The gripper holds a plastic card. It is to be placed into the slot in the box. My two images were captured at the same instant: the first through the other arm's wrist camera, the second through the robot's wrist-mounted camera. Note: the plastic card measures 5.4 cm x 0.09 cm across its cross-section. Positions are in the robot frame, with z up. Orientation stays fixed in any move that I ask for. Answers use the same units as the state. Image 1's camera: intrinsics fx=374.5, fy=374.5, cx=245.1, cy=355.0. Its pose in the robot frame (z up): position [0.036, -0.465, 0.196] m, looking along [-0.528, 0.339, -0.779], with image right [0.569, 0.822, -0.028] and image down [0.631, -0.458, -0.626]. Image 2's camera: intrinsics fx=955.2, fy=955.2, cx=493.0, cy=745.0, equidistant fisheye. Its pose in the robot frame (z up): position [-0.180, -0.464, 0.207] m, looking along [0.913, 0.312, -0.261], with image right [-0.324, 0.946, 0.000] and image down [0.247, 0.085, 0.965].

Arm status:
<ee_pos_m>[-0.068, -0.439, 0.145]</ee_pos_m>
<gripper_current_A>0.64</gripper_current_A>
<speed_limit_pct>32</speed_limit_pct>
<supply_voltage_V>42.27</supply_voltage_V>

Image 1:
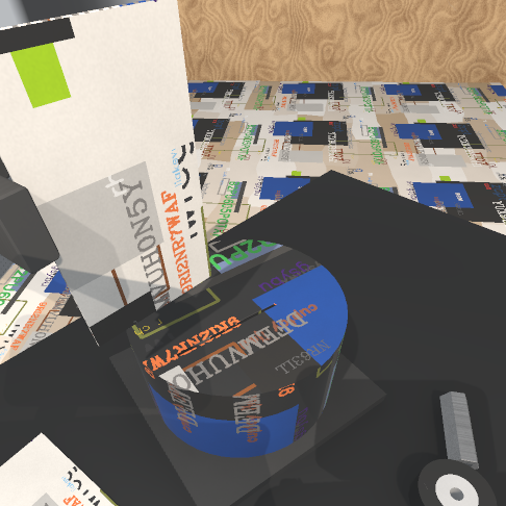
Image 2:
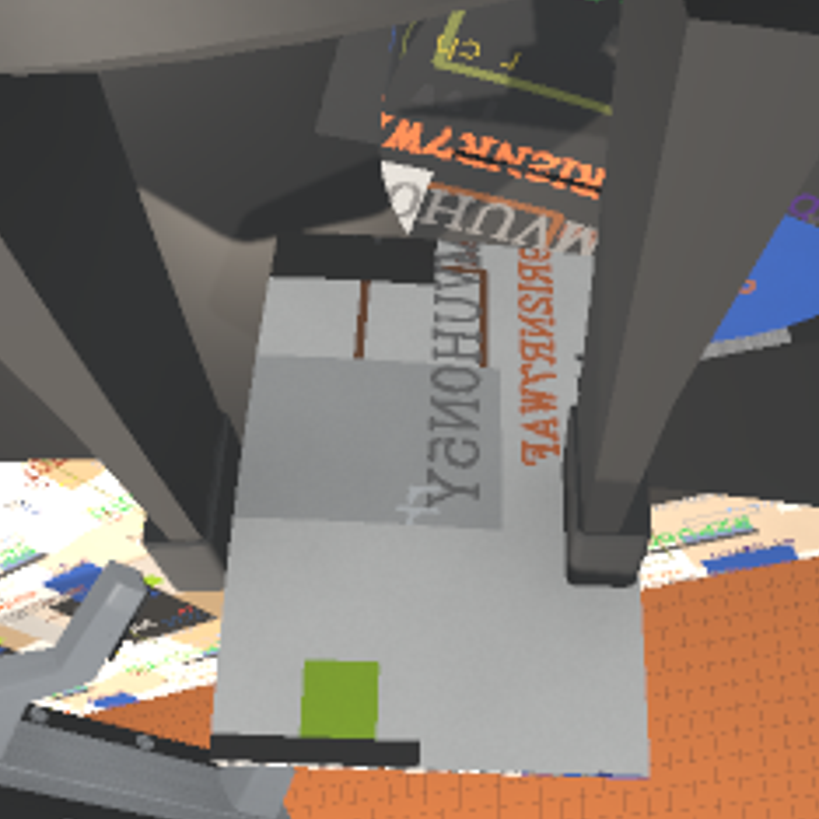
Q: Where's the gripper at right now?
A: [-0.068, -0.439, 0.145]
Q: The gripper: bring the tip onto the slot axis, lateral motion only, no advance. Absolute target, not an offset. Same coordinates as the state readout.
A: [-0.065, -0.411, 0.145]
